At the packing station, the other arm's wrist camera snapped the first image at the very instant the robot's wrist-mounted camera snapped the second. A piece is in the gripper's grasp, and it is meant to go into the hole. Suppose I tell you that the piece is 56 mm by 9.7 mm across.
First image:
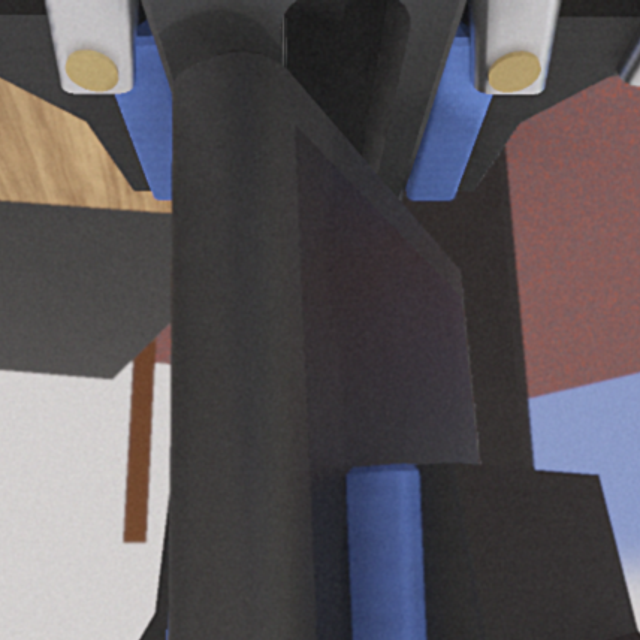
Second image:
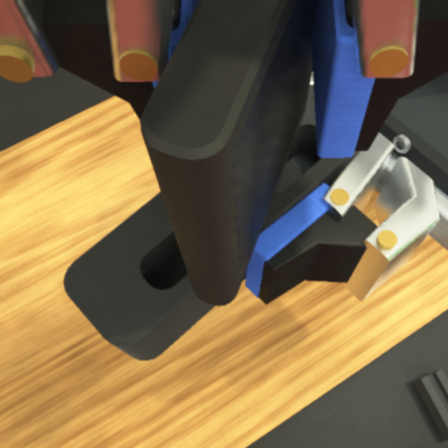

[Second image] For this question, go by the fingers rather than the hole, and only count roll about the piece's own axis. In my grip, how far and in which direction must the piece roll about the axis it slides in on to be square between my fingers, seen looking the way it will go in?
19° counterclockwise
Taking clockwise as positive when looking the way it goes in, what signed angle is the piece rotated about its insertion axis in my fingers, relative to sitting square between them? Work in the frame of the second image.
19°
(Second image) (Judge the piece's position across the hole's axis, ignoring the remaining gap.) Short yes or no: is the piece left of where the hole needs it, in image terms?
No
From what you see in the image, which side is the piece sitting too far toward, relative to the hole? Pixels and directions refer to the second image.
The right
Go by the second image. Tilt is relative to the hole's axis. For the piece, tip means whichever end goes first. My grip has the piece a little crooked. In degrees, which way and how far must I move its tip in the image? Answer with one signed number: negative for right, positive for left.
-3°
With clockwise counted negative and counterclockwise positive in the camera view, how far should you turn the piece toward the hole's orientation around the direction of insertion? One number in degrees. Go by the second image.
-28°
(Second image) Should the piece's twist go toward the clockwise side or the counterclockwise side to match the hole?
clockwise
